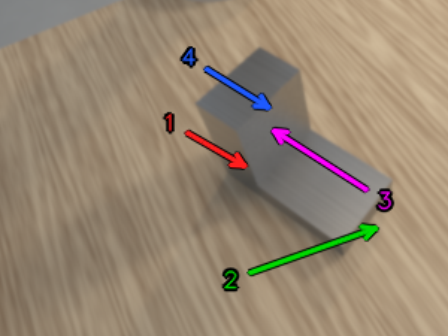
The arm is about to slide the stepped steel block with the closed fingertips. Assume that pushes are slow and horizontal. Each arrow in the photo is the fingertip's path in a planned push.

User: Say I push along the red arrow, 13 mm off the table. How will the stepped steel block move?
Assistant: It slides, and turns counterclockwise by about 15° (seen from above).

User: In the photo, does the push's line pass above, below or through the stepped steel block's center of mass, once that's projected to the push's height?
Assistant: Below it

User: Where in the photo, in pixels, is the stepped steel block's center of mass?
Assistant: (281, 145)

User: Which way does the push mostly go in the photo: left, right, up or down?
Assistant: right

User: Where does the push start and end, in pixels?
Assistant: From (187, 133) to (244, 165)
